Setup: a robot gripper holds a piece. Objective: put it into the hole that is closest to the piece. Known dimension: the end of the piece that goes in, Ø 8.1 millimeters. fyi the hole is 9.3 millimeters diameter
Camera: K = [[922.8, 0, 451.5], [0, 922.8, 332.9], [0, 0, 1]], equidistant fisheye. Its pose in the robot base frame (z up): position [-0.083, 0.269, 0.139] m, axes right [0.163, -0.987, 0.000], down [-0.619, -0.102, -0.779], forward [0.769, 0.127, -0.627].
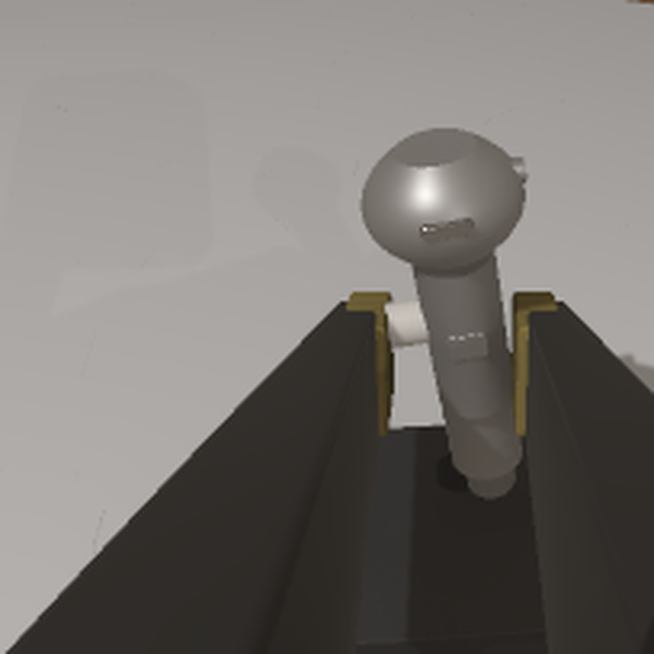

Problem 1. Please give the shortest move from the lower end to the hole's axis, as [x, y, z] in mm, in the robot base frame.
[1.9, 5.7, 0.0]
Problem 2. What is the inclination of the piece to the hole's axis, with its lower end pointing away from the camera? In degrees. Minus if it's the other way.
0
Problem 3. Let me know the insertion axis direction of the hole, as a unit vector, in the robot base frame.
[0.00, 0.00, -1.00]
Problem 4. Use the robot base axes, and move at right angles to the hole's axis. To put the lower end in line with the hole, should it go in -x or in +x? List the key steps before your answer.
Move right ≈ -5.5 mm, along [0.13, -0.99, 0.00]
Move away from the camera ≈ 2.6 mm, along [0.99, 0.13, 0.00]
x: -5.5 × 0.13 + 2.6 × 0.99 = 1.9 mm
Final answer: +x
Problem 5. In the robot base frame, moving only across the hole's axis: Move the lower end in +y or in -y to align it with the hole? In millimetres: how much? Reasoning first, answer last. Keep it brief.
Move right ≈ -5.5 mm, along [0.13, -0.99, 0.00]
Move away from the camera ≈ 2.6 mm, along [0.99, 0.13, 0.00]
y: -5.5 × -0.99 + 2.6 × 0.13 = 5.8 mm
Final answer: +y, 5.8 mm
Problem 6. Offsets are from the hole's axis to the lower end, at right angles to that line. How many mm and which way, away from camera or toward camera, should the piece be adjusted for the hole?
2.6 mm away from the camera.
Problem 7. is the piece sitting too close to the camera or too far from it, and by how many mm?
too close to the camera, 2.6 mm
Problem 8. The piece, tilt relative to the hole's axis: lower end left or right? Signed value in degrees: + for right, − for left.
8
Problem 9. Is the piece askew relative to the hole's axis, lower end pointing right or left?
Right
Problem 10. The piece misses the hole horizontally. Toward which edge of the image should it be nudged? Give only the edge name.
left
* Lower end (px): (491, 481)
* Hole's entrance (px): (460, 471)
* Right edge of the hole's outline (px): (487, 472)
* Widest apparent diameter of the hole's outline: 54 px
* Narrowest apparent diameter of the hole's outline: 39 px
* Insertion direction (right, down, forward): [0.00, 0.78, 0.63]
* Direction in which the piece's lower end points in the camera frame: [0.14, 0.77, 0.62]
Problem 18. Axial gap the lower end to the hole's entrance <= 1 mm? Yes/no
Yes
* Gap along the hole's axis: 0.7 mm
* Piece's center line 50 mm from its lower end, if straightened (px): (502, 229)
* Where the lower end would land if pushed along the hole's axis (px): (491, 483)
